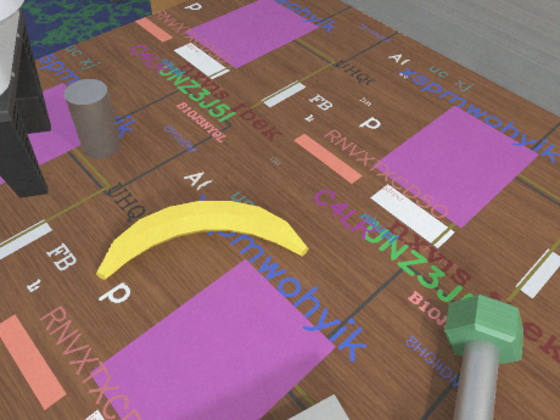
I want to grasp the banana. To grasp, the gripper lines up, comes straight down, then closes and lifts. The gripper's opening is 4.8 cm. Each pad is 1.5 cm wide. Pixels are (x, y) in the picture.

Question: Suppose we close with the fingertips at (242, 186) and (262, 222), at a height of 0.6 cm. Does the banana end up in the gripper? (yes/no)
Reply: no
